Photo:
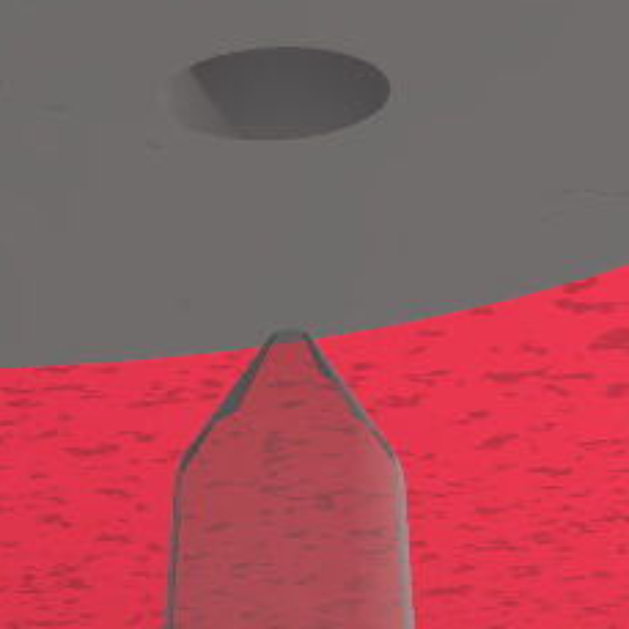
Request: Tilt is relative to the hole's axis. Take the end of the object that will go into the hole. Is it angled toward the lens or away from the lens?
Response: Away from the lens

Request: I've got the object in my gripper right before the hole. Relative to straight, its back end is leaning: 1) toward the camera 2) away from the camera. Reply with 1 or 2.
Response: 1

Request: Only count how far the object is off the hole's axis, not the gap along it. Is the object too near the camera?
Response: No

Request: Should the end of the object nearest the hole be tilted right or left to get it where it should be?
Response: left

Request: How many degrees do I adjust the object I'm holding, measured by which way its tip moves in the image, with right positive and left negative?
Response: -2°
